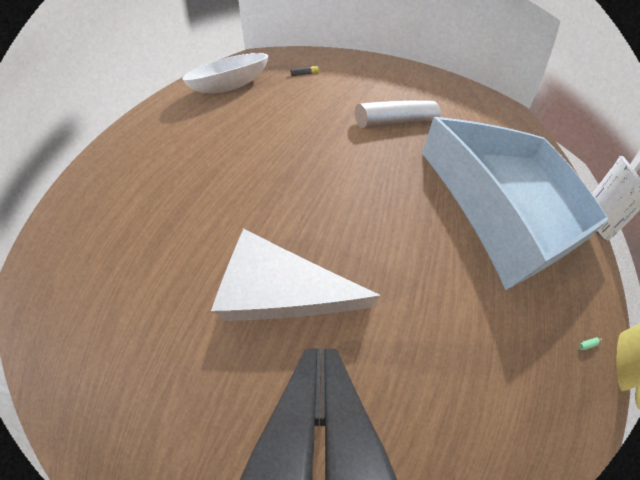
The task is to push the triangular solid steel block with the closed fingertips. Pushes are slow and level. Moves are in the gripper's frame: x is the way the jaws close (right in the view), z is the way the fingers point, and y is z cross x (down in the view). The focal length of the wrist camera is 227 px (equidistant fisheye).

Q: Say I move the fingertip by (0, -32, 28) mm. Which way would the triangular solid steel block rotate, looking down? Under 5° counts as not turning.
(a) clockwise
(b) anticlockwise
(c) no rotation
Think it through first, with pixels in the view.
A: The push goes from (320, 351) to (322, 269).
In the view, it goes mostly up.
The center of mass is at (277, 284).
The push's line passes right of the center of mass.
Pushing up, right of the center of mass, turns it counterclockwise.
Answer: b
